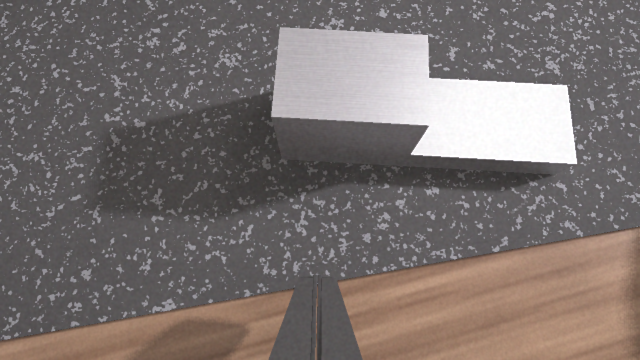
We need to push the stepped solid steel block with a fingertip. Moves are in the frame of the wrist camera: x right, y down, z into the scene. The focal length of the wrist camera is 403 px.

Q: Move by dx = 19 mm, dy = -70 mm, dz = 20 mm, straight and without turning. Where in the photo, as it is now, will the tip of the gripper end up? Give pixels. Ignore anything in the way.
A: (372, 71)

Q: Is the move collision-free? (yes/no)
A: no

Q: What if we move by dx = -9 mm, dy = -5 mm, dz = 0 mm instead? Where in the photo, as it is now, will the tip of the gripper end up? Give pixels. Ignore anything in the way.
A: (288, 271)
